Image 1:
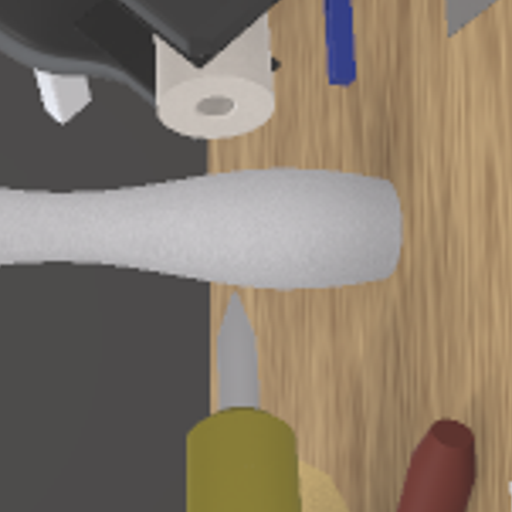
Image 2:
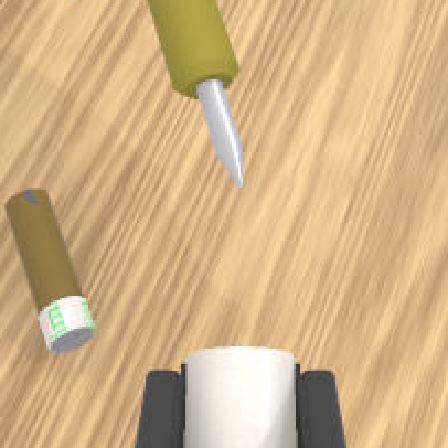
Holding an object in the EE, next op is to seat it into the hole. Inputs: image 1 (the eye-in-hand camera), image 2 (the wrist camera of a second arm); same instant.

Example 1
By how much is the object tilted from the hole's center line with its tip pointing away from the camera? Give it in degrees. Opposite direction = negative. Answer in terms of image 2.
+1
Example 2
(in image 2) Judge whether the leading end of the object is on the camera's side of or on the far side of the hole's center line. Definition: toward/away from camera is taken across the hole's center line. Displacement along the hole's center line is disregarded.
far side
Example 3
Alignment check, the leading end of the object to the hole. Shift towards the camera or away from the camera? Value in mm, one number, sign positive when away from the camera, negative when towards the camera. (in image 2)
-1.2
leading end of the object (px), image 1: [234, 294]
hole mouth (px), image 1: [215, 108]
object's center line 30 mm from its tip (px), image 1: [243, 490]
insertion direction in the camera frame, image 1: [-0.05, -0.88, 0.48]
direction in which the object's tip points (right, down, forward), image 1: [-0.03, -0.70, 0.71]
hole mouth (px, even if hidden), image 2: [240, 357]
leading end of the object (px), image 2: [241, 187]
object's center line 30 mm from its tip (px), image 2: [197, 49]
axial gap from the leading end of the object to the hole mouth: 29.4 mm
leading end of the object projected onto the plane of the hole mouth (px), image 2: [241, 358]
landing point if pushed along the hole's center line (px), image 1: [223, 108]
